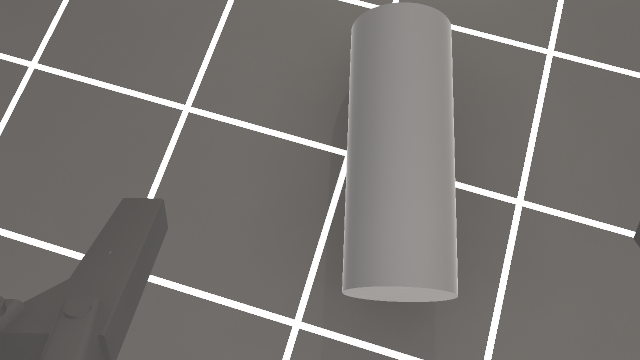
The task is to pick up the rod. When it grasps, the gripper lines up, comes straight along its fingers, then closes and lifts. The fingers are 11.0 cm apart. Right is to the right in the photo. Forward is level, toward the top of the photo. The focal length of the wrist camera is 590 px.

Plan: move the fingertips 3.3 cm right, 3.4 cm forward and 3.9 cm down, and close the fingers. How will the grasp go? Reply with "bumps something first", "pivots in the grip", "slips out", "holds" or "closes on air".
holds

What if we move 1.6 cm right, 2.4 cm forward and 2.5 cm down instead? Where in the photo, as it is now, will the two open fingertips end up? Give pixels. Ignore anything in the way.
(249, 155) and (633, 163)

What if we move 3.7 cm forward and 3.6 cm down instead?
(204, 128) and (559, 135)

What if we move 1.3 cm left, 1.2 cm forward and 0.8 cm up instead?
(103, 155) and (588, 165)

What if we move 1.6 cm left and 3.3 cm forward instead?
(114, 86) and (553, 94)

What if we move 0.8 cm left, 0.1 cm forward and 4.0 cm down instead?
(171, 244) and (541, 252)
